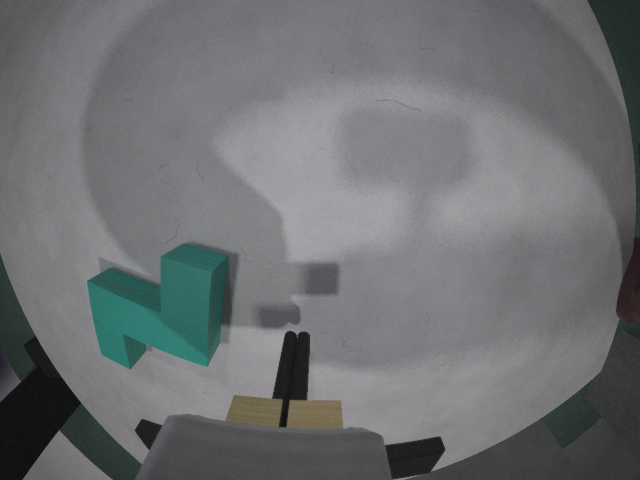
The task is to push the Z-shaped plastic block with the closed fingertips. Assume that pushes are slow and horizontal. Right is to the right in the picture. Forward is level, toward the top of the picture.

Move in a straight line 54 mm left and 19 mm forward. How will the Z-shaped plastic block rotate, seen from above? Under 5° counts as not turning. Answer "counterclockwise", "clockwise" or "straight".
counterclockwise

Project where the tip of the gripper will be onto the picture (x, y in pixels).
[184, 299]

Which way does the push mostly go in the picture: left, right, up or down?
left
